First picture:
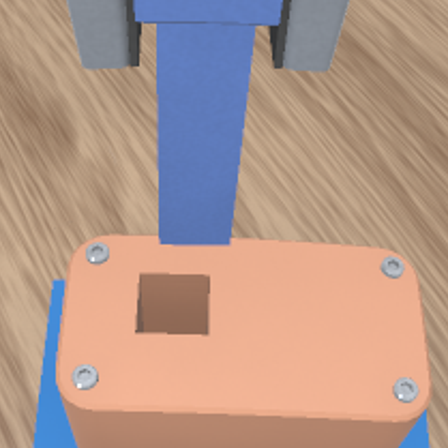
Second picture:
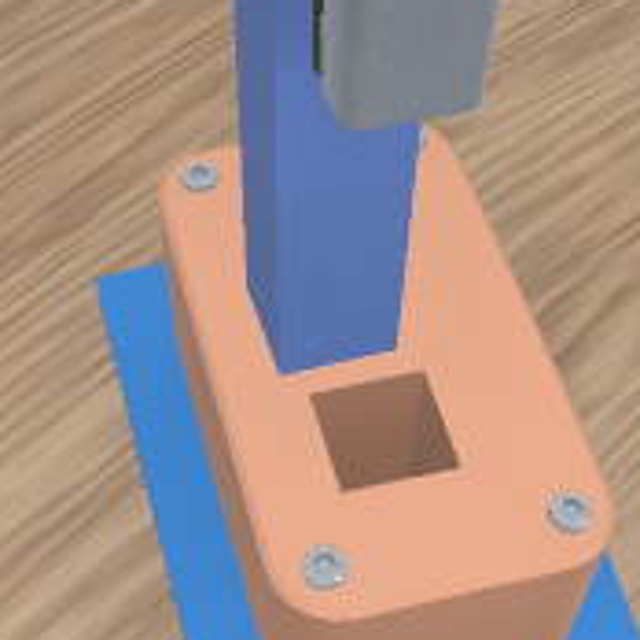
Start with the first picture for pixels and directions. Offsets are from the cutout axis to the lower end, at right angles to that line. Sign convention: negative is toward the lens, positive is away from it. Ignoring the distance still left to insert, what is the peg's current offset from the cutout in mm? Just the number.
6.1

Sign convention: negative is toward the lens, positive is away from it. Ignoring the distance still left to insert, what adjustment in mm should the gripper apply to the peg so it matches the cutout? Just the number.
-6.1

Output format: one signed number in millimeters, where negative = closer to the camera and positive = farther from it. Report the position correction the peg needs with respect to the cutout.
-6.1

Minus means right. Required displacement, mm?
3.3 mm

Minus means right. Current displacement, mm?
-3.3 mm
